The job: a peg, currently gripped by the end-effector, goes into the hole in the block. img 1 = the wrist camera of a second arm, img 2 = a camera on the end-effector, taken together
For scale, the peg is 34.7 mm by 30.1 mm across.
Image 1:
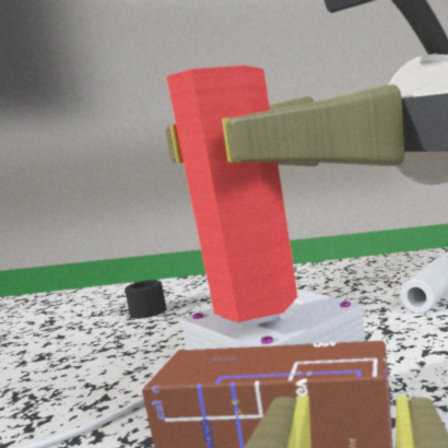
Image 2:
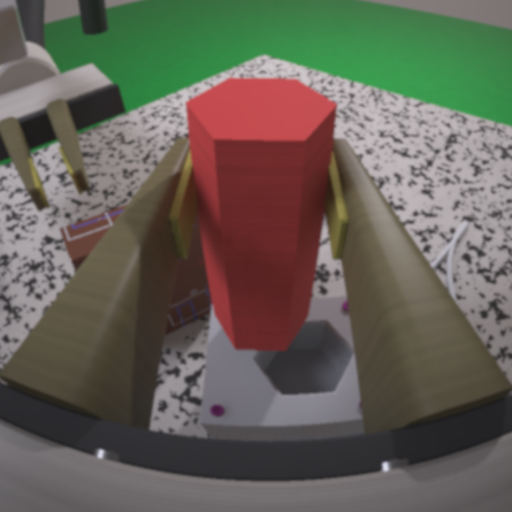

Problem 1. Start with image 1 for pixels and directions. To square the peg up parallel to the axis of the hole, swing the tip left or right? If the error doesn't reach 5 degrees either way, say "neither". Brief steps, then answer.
Tip at [257, 305]
50 mm back along its center line: [236, 185]
If it were straight, that would be at [240, 184]
The difference has a component of 4.2 px left
At about 2.64 px/mm, that's 4.2 / 2.64 = 1.6 mm
Its top leans asin(1.6 / 50) = 2° that way, so its tip points right
Final answer: neither
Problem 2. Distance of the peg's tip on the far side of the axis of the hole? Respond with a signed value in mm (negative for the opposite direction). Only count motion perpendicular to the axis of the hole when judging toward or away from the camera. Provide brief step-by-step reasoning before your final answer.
Image 1: tip at [257, 305], hole at [263, 309]
Image 2: tip at [261, 316], hole at [305, 357]
Let g be the gap along the axis, d the offset away from image 1's camera, and s the offset to the right in image 1
s ≈ -2.4 mm
In image 1 it looks 2.0 mm out along the axis: 0.94 g + 0.33 d = 2.0
In image 2 it looks -18.9 mm across the axis (right is positive): 0.93 d - 0.37 s = -18.9
Solving: g = 9.6 mm, d = -21.3 mm
Final answer: -21.3
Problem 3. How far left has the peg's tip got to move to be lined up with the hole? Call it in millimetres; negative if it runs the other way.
-2.4
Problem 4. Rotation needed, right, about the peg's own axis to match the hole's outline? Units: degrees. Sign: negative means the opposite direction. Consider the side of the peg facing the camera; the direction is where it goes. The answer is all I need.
1
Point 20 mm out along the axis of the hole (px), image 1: [257, 267]
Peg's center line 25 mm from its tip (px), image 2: [261, 280]
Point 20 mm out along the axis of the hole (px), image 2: [309, 336]
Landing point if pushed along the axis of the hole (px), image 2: [261, 327]
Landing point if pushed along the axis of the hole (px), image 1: [260, 327]
